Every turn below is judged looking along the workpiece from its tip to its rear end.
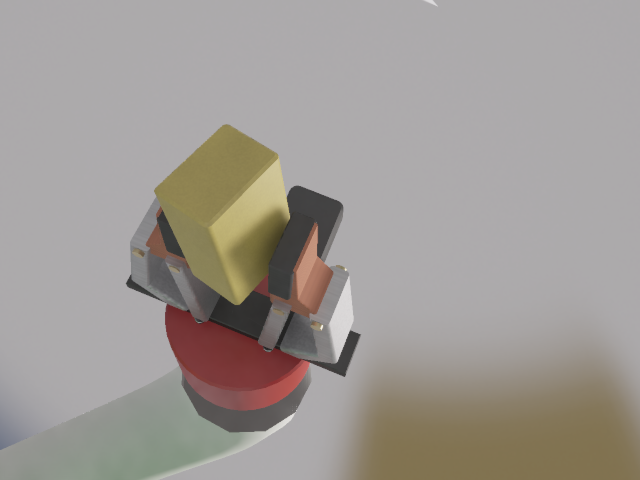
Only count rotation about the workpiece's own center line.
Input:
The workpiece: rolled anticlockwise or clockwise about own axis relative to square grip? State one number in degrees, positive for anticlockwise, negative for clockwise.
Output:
-17
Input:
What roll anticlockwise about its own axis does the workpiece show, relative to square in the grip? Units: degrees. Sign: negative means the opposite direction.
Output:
-17
